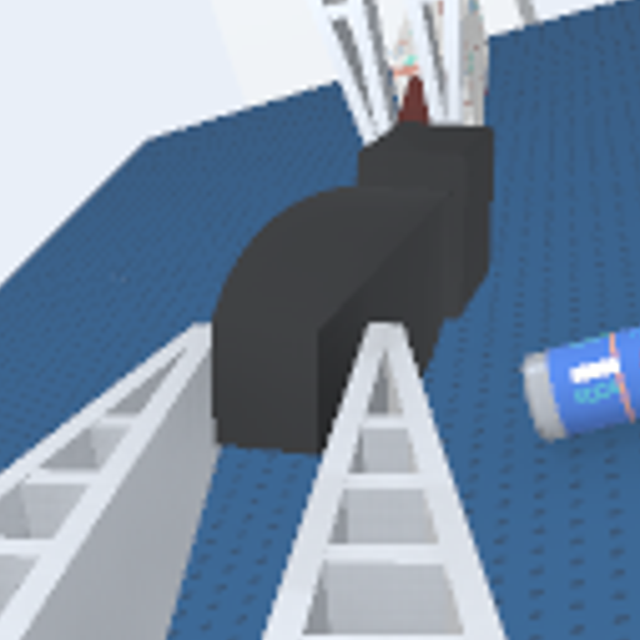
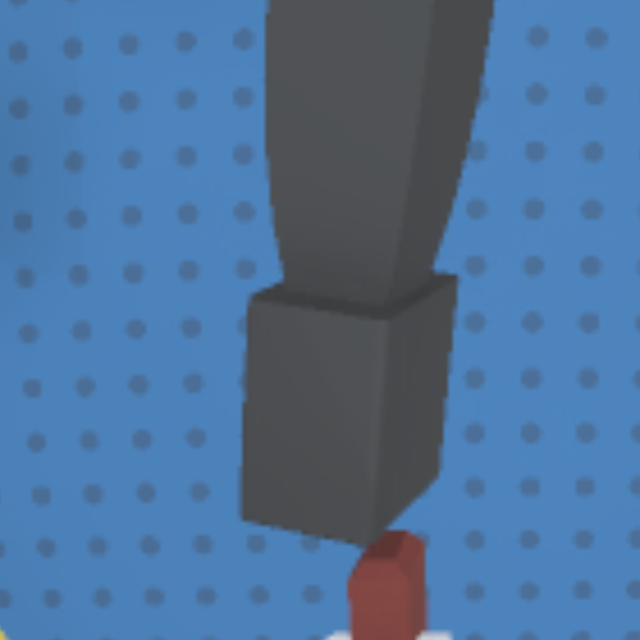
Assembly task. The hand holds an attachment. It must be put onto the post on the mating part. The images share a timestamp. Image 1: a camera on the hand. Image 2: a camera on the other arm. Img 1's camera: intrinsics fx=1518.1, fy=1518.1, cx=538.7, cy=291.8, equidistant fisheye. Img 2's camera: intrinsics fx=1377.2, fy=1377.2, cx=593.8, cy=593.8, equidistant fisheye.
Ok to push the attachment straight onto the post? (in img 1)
Not yet. Swing the attachment's rear end 10° right and 4° to the far side, pivoting on its leading end. Roll it 12° counterclockwise, as seen from its rear end. Shift the attachment 3.6 mm left and 1.5 mm to the far side. Then push it straight on.
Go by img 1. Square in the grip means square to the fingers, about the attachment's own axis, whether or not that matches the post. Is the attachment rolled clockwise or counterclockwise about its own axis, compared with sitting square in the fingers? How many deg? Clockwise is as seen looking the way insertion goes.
Clockwise, 3°
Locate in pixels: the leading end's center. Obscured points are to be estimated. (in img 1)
(443, 199)
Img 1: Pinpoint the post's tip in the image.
(416, 193)
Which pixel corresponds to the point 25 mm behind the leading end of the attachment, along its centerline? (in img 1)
(400, 244)
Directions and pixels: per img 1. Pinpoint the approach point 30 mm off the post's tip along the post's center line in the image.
(400, 273)
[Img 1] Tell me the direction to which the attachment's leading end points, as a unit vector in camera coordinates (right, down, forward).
[0.14, -0.27, 0.95]
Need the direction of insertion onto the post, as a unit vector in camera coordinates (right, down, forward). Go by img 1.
[-0.01, -0.36, 0.93]
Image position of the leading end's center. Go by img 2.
(343, 496)
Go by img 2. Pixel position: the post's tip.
(386, 545)
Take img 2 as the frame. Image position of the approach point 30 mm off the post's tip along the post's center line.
(375, 226)
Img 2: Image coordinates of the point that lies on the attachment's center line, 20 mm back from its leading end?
(358, 290)
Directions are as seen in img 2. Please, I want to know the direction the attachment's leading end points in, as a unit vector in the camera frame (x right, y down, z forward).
[-0.13, 0.89, 0.43]
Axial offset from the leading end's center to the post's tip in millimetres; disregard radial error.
4.8 mm
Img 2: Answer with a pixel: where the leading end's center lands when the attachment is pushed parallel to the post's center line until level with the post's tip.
(346, 545)
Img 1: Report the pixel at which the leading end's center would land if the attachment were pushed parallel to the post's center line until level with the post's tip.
(445, 187)
